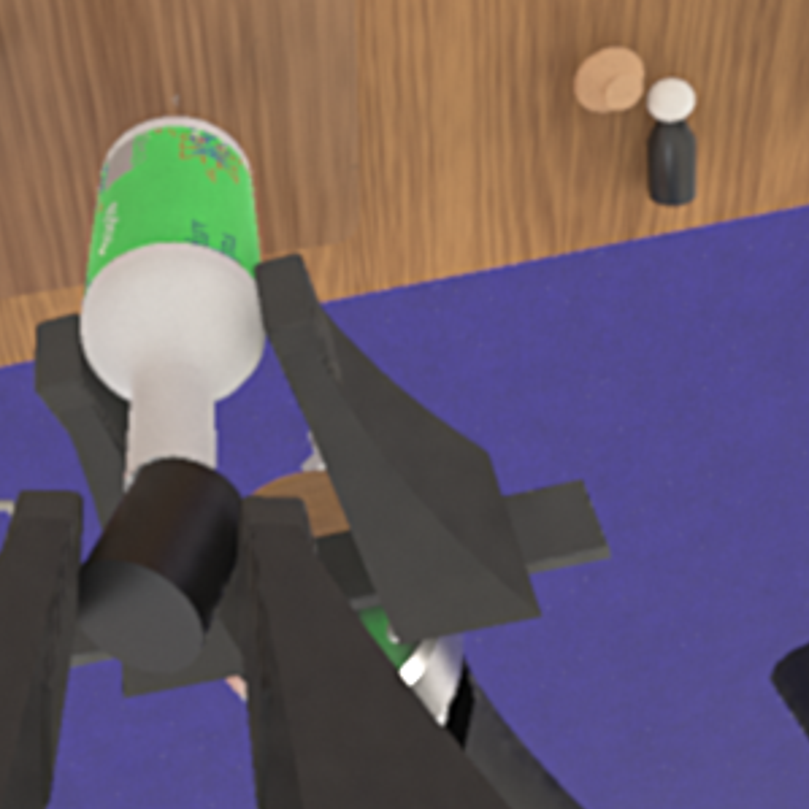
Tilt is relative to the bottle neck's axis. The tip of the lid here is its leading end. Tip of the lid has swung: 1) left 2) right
2

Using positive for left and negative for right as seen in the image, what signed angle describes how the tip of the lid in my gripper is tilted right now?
-20.0°

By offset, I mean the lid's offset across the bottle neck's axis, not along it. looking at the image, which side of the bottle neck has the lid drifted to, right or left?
right

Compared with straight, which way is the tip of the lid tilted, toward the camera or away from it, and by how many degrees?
Away from the camera, 5.9°

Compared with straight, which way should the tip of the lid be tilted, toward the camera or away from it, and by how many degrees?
Toward the camera, 5.9°

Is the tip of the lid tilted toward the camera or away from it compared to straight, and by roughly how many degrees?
Away from the camera, 5.9°
